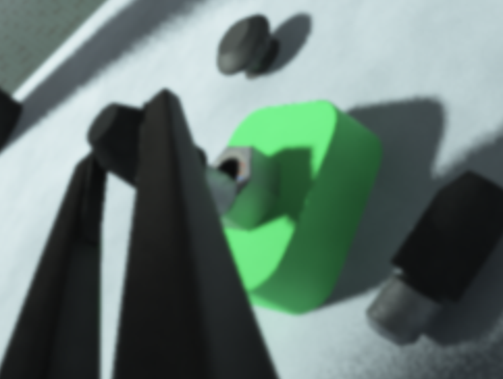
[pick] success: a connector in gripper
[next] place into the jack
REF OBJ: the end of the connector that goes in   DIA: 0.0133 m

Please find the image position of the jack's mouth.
(222, 178)
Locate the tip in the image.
(223, 203)
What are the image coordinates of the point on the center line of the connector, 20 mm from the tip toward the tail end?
(164, 165)
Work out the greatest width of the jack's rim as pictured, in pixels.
50
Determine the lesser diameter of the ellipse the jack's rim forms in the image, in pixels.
25
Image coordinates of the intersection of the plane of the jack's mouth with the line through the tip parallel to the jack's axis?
(227, 206)
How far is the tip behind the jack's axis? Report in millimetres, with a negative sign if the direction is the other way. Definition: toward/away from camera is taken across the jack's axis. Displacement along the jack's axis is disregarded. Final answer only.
-9.8
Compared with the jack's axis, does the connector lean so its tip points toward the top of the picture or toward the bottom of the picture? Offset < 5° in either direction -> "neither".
neither
